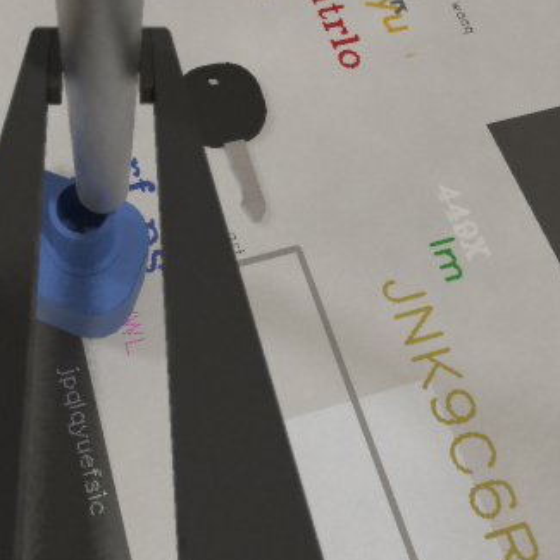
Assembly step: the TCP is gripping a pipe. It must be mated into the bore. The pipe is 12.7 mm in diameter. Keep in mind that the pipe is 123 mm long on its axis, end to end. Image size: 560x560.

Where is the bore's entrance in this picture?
[82, 207]

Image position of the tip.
[102, 186]

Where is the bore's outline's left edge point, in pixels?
[55, 207]

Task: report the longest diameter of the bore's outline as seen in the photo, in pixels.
53 px

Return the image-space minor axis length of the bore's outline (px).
51 px

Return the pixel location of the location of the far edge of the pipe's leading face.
[102, 160]

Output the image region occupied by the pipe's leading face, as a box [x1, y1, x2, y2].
[76, 160, 129, 213]

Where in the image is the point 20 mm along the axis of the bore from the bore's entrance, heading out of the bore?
[81, 173]

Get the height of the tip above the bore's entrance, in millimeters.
6.4 mm

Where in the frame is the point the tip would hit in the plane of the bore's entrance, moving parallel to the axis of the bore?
[102, 196]

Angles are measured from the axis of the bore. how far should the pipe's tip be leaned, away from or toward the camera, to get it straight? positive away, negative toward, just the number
-8°

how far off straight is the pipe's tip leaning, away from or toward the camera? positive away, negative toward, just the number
+8°

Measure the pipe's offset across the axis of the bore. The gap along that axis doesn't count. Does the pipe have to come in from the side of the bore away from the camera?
Yes

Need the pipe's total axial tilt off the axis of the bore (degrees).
8°
